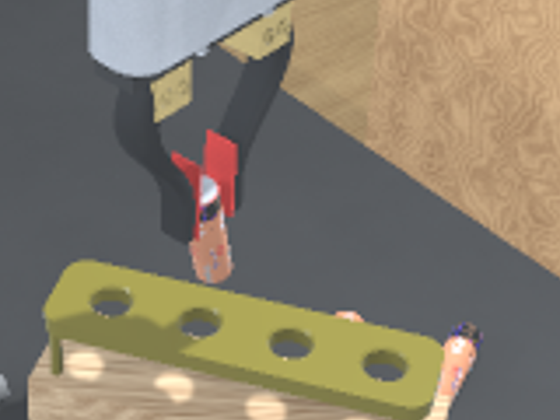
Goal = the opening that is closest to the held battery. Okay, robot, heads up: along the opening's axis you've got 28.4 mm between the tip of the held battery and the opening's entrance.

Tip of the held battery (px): (213, 268)
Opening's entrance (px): (199, 320)
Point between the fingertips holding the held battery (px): (201, 221)
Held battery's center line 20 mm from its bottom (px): (207, 238)
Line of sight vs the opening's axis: 48°
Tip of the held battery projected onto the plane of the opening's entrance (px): (211, 322)

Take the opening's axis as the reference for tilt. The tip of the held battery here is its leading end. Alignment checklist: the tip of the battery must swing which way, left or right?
left

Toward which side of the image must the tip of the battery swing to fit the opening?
Left

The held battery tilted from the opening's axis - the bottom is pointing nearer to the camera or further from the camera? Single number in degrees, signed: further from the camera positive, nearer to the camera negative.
16
